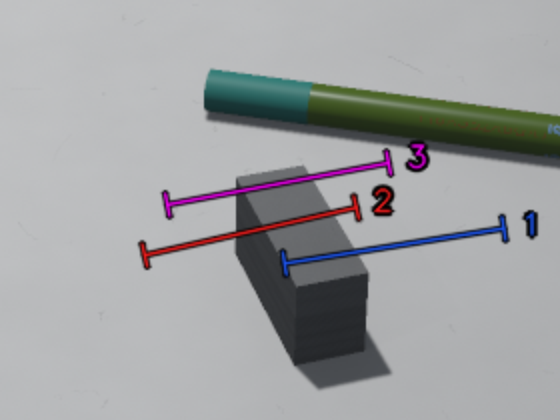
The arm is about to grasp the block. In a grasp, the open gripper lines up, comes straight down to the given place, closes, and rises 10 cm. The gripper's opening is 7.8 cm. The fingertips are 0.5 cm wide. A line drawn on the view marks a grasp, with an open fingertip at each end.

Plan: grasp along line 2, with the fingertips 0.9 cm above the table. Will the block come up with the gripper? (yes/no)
yes
